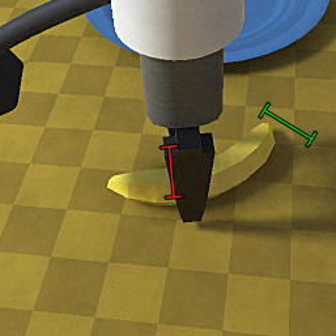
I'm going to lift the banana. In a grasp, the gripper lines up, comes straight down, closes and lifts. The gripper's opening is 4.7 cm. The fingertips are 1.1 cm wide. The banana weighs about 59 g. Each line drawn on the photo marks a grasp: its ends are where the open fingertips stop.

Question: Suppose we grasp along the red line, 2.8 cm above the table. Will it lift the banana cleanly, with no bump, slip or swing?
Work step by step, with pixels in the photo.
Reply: Open fingertips: (169, 146) and (173, 197)
Way in: clear.
Between the pads: nothing. They close 0.3 cm short of it.
Answer: No
